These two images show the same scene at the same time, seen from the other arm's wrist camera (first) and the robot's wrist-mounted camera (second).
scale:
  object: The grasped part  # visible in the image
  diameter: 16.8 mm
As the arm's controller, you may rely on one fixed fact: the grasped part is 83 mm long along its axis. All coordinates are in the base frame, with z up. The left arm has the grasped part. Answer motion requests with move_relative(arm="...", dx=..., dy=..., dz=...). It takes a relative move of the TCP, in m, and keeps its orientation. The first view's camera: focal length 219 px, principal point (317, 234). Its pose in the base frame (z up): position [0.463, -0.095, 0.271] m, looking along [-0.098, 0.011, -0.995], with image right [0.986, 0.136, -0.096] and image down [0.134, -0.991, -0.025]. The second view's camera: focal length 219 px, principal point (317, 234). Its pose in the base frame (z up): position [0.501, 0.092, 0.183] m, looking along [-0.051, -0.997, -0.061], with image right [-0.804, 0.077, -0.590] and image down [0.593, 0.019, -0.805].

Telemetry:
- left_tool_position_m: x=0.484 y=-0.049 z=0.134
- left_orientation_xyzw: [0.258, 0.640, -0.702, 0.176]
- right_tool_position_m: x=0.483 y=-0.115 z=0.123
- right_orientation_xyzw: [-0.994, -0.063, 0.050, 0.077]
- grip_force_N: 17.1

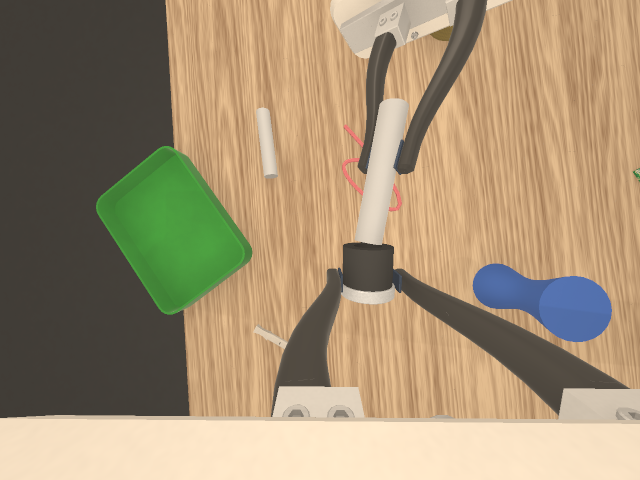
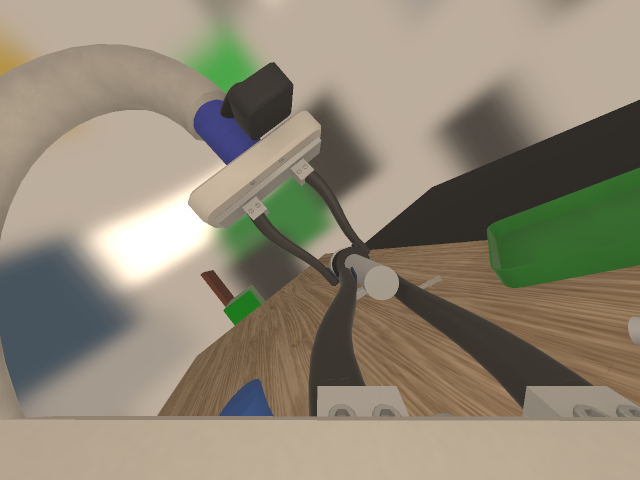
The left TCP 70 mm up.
move_relative(arm="left", dx=0.000, dy=0.000, dz=0.070)
